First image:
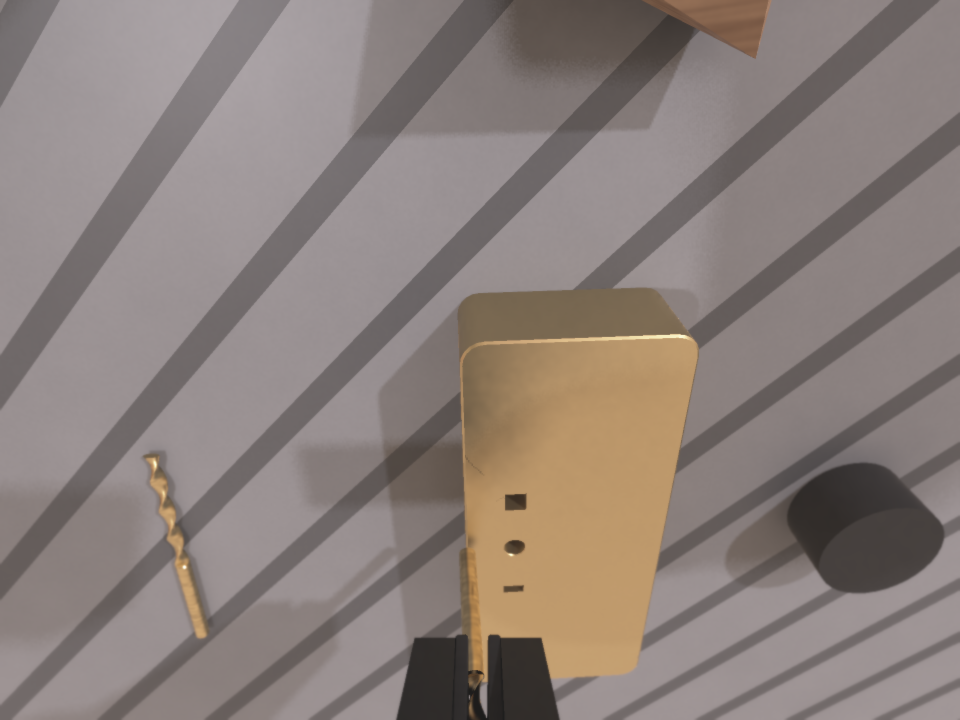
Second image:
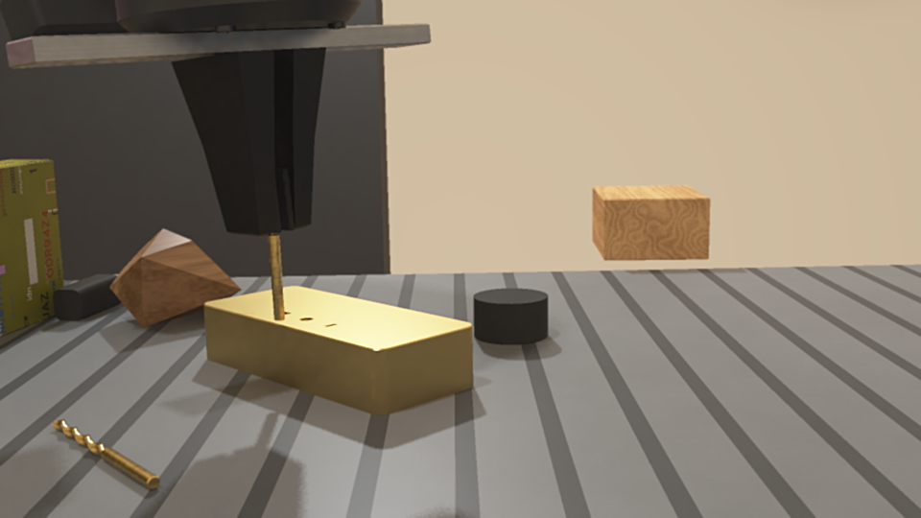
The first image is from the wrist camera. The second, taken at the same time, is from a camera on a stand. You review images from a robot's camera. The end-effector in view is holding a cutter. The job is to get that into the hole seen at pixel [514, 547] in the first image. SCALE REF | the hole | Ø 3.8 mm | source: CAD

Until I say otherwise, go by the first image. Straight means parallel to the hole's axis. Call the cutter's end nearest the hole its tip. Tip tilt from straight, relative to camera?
3° away from the camera.

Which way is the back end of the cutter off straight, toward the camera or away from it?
Toward the camera, by 3°.

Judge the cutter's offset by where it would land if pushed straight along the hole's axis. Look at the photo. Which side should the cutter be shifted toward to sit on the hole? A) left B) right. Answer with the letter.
B

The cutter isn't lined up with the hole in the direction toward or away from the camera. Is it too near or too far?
Too near
